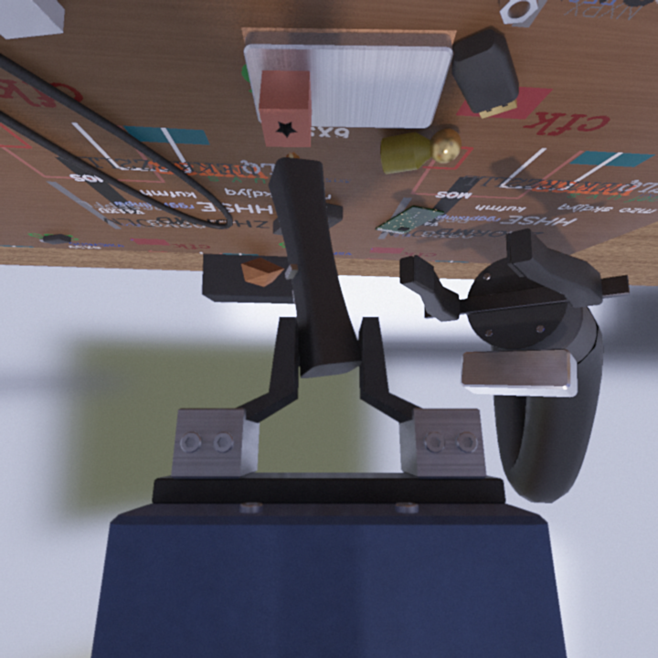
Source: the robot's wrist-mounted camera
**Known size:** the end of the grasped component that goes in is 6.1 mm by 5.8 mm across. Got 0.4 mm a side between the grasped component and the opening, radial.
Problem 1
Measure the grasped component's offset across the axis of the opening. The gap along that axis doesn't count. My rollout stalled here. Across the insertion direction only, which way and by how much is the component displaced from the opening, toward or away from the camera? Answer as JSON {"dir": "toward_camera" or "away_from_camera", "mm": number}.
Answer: {"dir": "toward_camera", "mm": 2.0}

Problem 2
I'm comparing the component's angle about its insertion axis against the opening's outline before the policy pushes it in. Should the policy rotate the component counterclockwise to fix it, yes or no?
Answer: Yes.

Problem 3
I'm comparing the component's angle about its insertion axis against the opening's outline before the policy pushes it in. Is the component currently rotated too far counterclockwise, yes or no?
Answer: No.

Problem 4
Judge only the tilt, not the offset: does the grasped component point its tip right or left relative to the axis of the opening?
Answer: Left

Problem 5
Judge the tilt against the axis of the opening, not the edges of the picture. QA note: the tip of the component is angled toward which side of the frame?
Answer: Left

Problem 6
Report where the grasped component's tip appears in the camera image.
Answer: (290, 154)

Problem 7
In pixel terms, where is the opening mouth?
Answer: (285, 129)

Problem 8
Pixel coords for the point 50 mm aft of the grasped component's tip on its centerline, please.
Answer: (315, 281)

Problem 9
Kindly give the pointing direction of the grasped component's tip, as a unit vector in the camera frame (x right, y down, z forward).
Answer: [-0.18, -0.94, 0.28]

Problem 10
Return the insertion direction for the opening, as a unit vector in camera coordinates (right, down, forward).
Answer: [0.02, -0.95, 0.30]

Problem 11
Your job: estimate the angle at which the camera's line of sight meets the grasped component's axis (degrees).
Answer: 49 degrees

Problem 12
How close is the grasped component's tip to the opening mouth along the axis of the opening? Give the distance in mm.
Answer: 12.7 mm

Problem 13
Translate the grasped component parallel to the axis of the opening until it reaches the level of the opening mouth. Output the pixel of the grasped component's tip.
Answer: (292, 125)

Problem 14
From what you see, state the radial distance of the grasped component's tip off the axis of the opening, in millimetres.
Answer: 3.1 mm
